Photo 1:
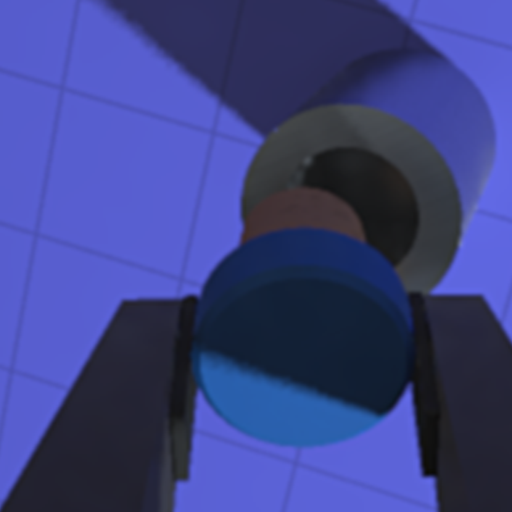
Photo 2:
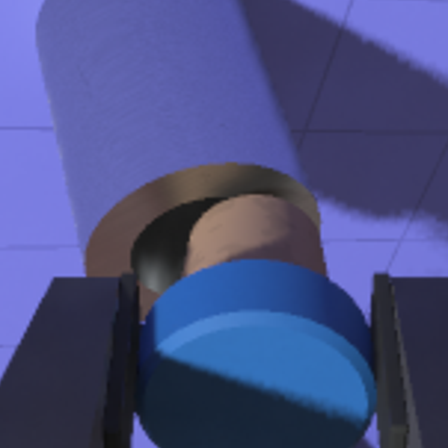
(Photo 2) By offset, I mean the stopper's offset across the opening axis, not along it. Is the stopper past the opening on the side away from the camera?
No
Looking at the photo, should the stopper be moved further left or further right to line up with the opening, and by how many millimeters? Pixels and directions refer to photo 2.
Further left, 6 mm
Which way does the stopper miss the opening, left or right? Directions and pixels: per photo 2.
right
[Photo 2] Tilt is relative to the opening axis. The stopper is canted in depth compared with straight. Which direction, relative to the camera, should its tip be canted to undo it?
Toward the camera
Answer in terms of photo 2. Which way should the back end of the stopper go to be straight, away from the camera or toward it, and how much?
Away from the camera, 15 degrees.
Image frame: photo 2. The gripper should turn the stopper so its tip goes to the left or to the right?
So the tip goes to the left.
